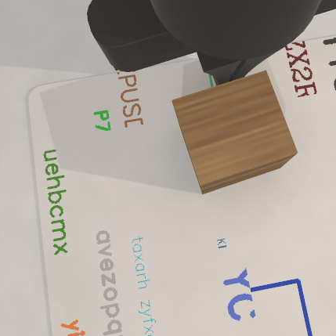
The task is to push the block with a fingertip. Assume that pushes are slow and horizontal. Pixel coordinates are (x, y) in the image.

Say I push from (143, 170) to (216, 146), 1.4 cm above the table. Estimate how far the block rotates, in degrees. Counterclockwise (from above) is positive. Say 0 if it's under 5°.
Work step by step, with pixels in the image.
In the image, it goes mostly right.
The center of mass is at (231, 137). Projected to the push's height, it's at (230, 142).
The push's line passes through the center of mass.
Pushing right, through the center of mass, slides it with almost no turn.
Answer: 0
